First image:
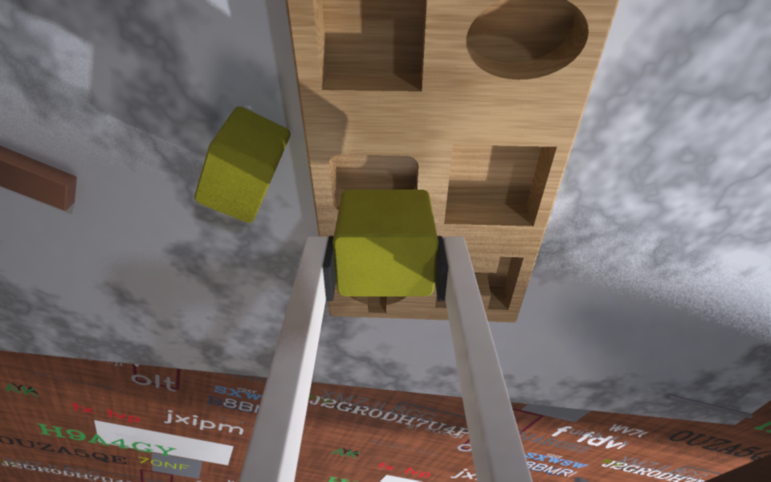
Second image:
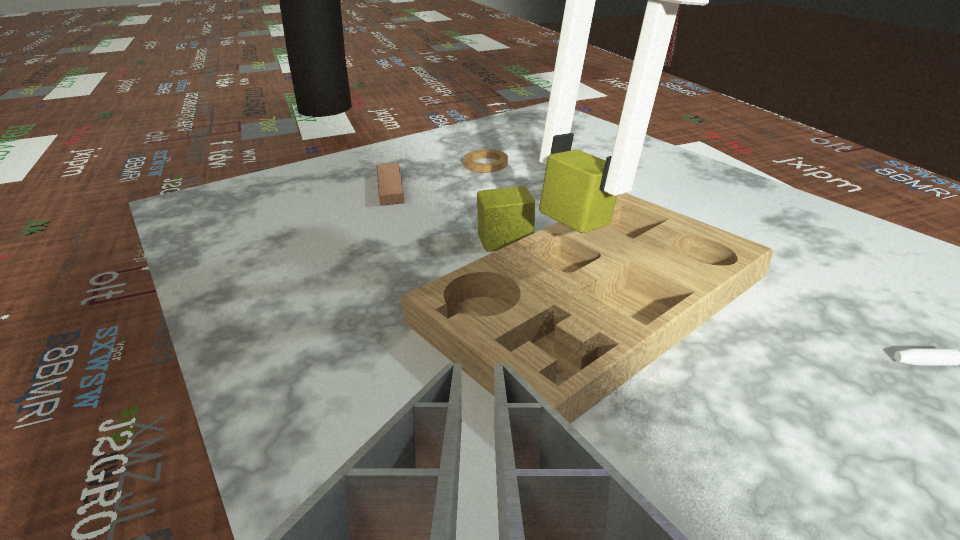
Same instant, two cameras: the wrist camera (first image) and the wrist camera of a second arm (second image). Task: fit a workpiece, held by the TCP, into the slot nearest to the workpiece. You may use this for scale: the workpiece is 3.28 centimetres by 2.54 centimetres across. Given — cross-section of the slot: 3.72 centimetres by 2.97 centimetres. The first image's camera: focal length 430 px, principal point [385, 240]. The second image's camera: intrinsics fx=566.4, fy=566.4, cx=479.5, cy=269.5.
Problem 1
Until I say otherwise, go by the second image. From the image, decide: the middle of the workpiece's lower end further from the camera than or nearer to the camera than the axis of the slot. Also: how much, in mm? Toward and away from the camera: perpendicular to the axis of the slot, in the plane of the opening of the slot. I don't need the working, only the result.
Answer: 2.9 mm nearer

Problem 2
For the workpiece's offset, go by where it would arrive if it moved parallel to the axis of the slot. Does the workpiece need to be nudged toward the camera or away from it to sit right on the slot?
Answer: Away from it

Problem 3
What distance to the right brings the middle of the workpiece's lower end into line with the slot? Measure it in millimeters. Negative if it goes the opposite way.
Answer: -5.4

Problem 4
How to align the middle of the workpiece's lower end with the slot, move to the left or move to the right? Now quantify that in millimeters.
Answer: 5.4 mm left

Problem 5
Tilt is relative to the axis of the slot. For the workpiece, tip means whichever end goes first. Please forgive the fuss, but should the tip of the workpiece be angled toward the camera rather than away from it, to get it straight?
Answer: No

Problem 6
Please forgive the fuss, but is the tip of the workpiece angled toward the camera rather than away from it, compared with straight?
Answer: Yes

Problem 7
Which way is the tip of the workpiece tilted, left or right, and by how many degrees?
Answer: Left, 7 degrees

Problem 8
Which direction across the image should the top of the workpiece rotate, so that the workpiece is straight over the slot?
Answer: Left

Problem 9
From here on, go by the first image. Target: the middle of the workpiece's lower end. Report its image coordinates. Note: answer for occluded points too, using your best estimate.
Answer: [385, 218]

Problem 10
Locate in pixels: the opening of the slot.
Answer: [374, 185]

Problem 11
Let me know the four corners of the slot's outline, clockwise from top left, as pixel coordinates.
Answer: [327, 154], [419, 156], [416, 213], [333, 211]

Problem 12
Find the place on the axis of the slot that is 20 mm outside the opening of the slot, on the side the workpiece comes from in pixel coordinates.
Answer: [370, 214]

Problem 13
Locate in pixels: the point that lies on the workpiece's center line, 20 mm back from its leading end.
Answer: [385, 247]

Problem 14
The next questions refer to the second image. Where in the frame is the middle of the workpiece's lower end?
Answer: [573, 217]

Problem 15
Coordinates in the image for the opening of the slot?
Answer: [561, 251]

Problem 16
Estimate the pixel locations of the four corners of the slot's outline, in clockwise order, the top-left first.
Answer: [520, 248], [556, 231], [604, 255], [568, 274]

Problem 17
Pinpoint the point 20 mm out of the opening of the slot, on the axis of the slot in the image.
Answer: [563, 220]

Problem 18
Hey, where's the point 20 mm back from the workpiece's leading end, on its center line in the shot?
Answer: [581, 182]

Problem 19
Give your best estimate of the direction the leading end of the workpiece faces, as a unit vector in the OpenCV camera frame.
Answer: [-0.11, 0.86, 0.49]

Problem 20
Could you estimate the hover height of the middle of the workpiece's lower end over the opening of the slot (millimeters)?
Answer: 23.7

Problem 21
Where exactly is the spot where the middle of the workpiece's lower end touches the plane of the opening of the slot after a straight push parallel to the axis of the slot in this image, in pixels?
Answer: [571, 255]

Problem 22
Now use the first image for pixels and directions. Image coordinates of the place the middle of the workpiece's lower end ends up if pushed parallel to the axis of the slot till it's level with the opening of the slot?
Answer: [388, 183]

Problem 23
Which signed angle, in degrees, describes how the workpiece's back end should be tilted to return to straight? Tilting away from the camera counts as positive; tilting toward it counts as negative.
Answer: +8°

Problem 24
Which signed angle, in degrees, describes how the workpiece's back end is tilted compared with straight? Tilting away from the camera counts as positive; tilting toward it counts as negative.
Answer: -8°
